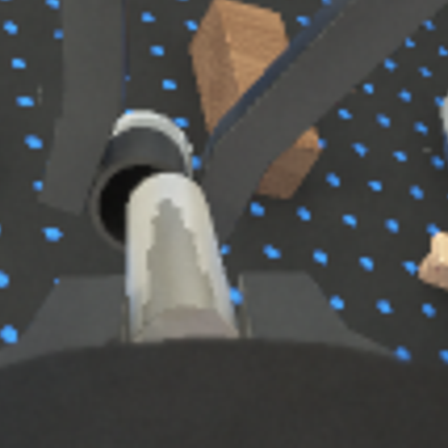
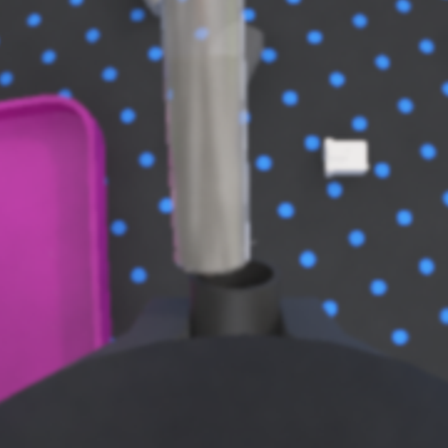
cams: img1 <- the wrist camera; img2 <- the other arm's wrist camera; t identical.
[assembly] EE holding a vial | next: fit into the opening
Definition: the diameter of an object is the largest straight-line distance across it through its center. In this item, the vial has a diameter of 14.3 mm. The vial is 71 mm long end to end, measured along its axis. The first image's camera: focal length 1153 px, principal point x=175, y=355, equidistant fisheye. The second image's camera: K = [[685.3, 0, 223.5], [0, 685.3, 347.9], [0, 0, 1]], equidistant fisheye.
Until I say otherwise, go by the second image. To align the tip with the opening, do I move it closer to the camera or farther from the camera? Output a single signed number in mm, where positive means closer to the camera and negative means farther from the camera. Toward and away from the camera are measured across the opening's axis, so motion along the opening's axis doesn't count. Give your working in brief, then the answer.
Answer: The second image: tip at x=212, y=261, opening at x=235, y=272
The first image: tip at x=167, y=210, opening at x=140, y=206
Let g be the gap along the axis, d the offset away from the second image's camera, and s the offset to the right in the second image
s ≈ -4.6 mm
In the second image it looks 2.1 mm out along the axis: 0.92 g + 0.39 d + 0.01 s = 2.1
In the first image it looks 0.6 mm out along the axis: 0.24 g + 0.93 d - 0.29 s = 0.6
Solving: g = 3.0 mm, d = -1.6 mm
Answer: -1.6
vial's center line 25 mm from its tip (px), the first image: x=172, y=251
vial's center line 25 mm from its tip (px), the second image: x=207, y=136
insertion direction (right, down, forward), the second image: [0.00, 0.87, 0.49]
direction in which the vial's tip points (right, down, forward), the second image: [0.03, 0.88, 0.48]
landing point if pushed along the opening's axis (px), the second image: x=212, y=276
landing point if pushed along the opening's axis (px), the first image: x=167, y=206
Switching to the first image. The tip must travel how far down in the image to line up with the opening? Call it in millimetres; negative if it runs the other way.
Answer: -0.1
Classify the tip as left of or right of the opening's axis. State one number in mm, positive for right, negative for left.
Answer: +4.9
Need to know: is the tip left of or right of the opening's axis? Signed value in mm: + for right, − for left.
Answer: +4.9
